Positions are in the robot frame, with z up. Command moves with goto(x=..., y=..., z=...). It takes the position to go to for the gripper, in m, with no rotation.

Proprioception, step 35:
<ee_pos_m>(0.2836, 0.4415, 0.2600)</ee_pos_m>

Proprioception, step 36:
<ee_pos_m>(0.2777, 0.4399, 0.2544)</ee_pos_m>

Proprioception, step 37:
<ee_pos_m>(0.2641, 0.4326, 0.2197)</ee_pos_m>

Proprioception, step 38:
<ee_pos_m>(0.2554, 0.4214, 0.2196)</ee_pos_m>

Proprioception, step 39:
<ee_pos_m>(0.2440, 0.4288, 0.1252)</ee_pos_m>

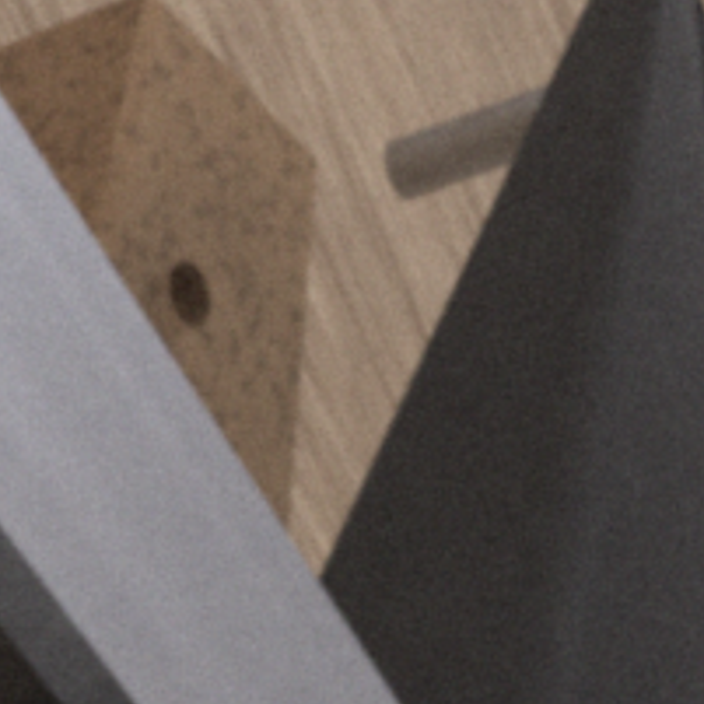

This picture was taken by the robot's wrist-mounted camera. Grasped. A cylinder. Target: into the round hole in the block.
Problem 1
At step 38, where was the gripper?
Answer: (0.2554, 0.4214, 0.2196)
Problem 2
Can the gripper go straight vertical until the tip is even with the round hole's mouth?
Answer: goto(x=0.2440, y=0.4288, z=0.1093)
